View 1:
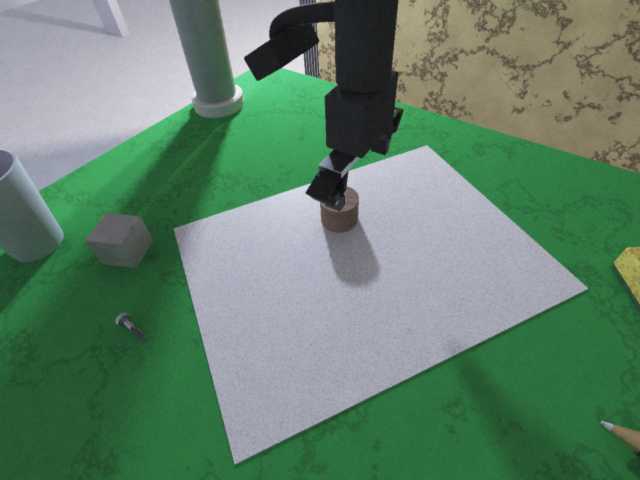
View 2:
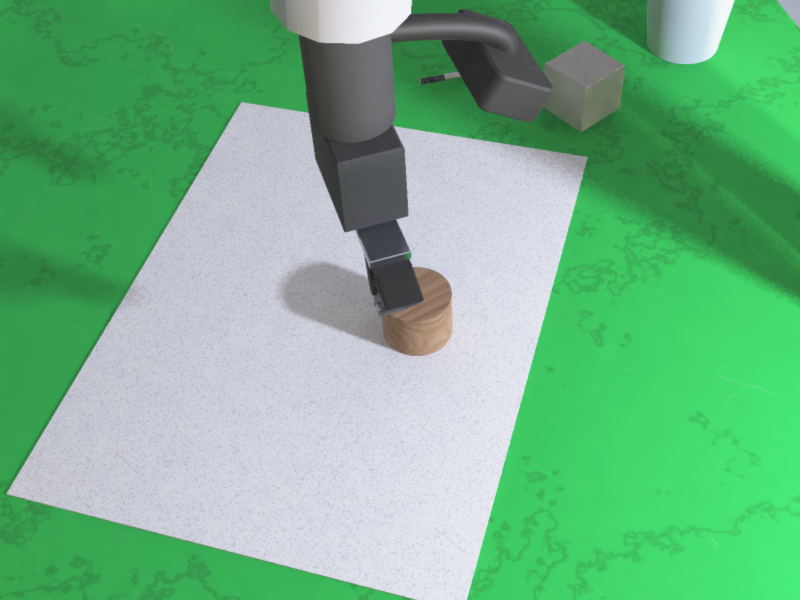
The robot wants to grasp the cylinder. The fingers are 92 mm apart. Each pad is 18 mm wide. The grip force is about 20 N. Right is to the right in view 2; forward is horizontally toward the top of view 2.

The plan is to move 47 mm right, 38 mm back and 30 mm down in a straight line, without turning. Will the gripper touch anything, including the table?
No
